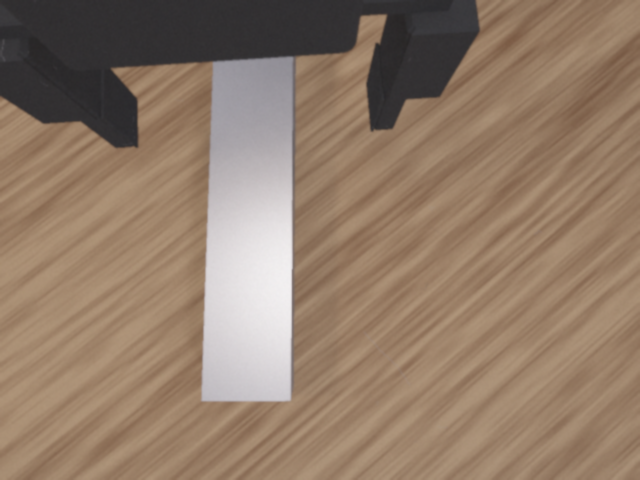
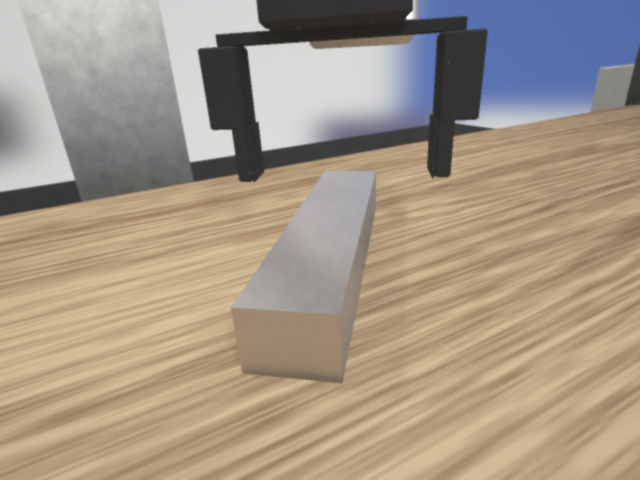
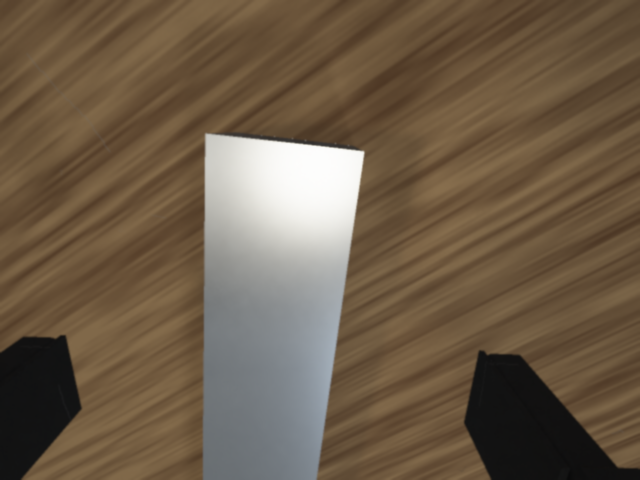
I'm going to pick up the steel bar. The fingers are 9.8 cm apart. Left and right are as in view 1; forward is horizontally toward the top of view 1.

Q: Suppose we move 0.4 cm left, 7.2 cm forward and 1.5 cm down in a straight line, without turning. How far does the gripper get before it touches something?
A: All the way
